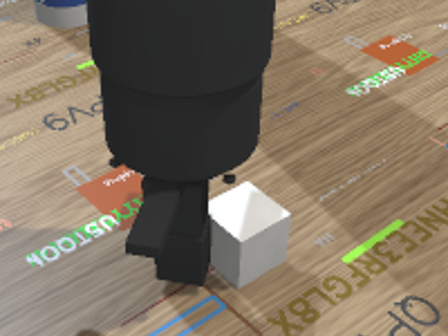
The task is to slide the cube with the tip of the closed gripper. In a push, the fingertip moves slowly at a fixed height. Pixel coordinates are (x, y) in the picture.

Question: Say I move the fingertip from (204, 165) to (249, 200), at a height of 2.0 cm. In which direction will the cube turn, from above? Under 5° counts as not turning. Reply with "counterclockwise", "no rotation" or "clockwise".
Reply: clockwise

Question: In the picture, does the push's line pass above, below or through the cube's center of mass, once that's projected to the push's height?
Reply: Above it

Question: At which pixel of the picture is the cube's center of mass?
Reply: (243, 234)

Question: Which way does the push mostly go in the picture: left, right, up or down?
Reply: right
